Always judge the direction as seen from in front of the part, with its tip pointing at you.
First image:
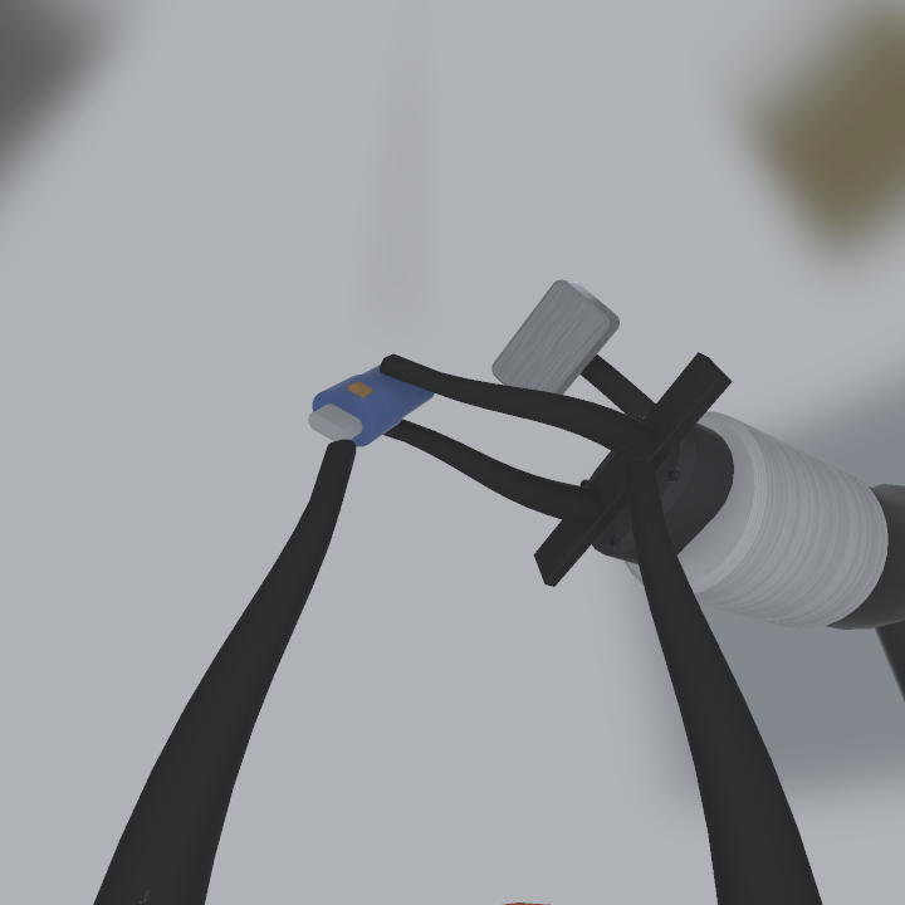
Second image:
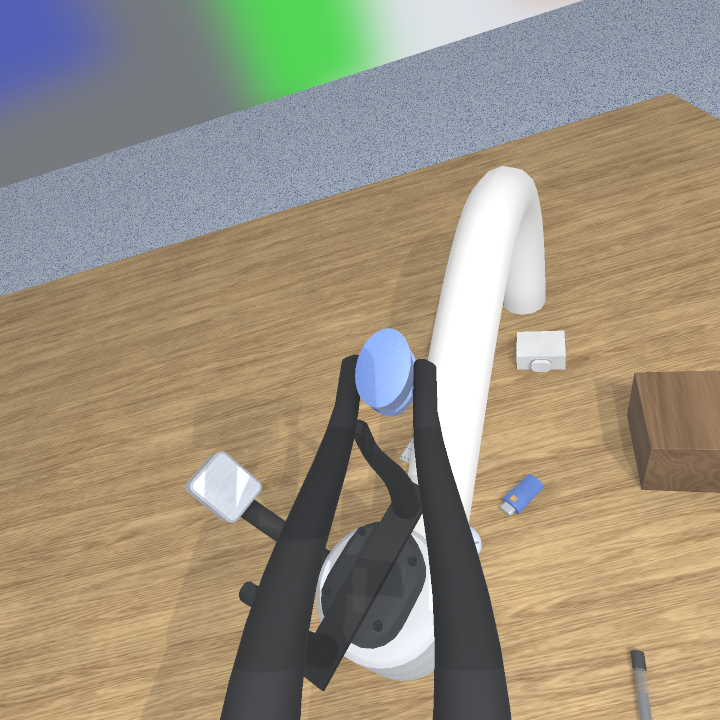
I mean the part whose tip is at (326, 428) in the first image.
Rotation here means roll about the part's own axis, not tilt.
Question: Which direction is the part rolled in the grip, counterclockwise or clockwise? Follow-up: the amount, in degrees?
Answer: counterclockwise, 10°
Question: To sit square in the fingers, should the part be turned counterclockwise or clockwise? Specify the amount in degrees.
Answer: clockwise, 10°
